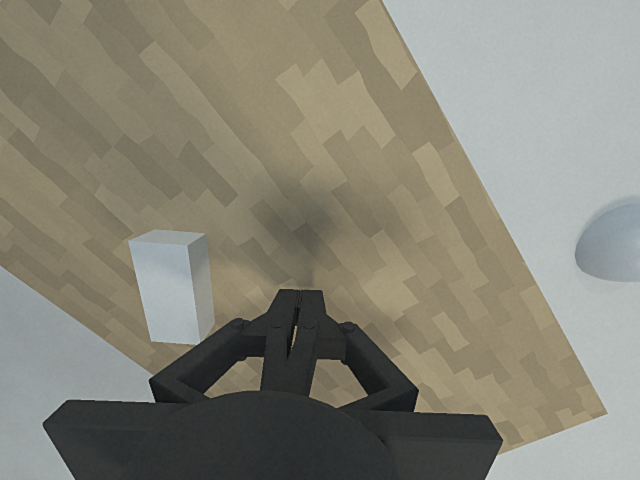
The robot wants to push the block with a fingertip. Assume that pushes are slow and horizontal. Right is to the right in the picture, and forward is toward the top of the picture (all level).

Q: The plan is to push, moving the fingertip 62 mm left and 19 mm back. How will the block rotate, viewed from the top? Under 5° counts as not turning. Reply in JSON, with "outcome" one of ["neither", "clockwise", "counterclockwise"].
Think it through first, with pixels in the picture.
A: The push goes from [300, 298] to [188, 327].
In the picture, it goes mostly left.
The center of mass is at [178, 288].
The push's line passes below the center of mass.
Pushing left, below the center of mass, turns it clockwise.
Answer: {"outcome": "clockwise"}

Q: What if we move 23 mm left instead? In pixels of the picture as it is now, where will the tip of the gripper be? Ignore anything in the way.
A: [255, 297]

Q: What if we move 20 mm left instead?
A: [261, 297]
